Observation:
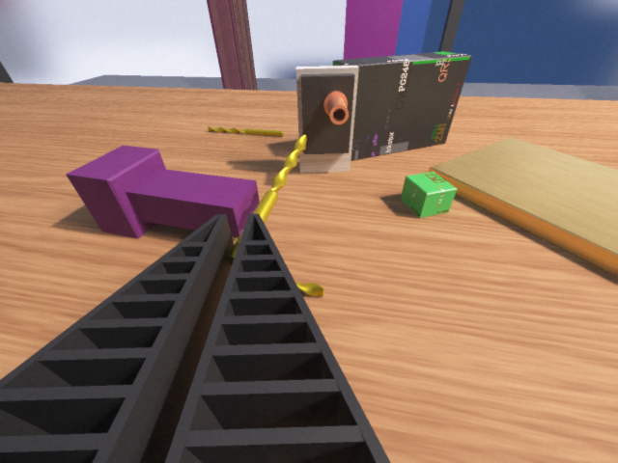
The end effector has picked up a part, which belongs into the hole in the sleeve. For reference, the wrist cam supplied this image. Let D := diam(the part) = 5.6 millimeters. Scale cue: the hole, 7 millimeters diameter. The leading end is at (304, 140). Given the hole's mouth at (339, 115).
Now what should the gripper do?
Tilt the part's back end 20° right and 6° to the near side, pivoting on its leading end. Shift the part 20.4 mm right and 1.2 mm to the near side. Then slide it straight in.
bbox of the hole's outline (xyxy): [332, 108, 345, 121]
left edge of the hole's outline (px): (333, 116)
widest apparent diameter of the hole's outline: 13 px
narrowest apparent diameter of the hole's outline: 12 px
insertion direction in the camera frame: [-0.02, -0.64, 0.77]
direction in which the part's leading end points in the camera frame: [0.29, -0.73, 0.62]
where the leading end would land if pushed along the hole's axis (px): (303, 125)
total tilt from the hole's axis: 21°
